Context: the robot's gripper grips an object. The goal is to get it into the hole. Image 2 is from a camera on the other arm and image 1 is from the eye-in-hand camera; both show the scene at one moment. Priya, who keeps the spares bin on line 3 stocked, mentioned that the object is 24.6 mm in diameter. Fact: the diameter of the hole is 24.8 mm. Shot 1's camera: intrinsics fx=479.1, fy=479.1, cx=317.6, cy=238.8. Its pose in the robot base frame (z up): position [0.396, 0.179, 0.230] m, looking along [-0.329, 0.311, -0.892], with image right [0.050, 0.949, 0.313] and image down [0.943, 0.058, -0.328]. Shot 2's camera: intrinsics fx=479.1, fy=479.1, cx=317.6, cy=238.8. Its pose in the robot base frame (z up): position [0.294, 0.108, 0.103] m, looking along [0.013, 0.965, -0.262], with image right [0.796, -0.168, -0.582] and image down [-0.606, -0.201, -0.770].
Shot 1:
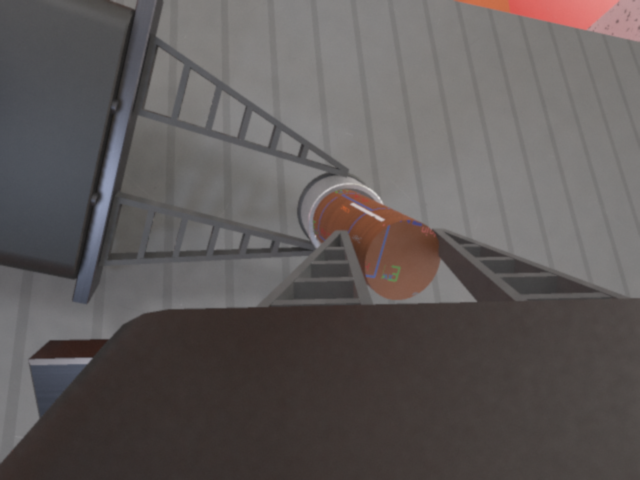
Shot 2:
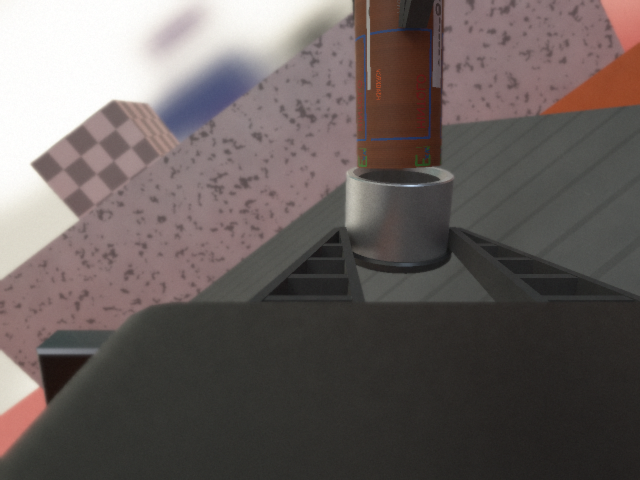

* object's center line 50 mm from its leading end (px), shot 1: (401, 259)
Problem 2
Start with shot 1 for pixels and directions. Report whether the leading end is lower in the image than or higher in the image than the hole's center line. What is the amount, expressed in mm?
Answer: higher, 2 mm
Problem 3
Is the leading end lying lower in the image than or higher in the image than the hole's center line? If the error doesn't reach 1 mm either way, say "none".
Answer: higher
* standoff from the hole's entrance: 3 mm
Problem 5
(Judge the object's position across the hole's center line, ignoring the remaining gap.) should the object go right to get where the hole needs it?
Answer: yes
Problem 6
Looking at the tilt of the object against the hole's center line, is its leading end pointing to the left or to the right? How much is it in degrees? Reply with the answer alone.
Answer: left, 9°
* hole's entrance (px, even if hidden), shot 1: (348, 223)
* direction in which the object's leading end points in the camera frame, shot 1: [-0.30, -0.26, 0.92]
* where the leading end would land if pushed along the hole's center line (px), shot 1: (341, 219)
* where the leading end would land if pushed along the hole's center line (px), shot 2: (398, 175)
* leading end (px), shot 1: (342, 220)
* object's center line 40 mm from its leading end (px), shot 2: (398, 21)
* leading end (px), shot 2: (398, 166)
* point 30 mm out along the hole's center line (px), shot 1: (366, 244)
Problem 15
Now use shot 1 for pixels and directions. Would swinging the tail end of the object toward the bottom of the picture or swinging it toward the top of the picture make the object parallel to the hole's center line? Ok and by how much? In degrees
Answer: up, 1°
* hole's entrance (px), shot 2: (399, 172)
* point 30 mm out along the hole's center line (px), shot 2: (406, 68)
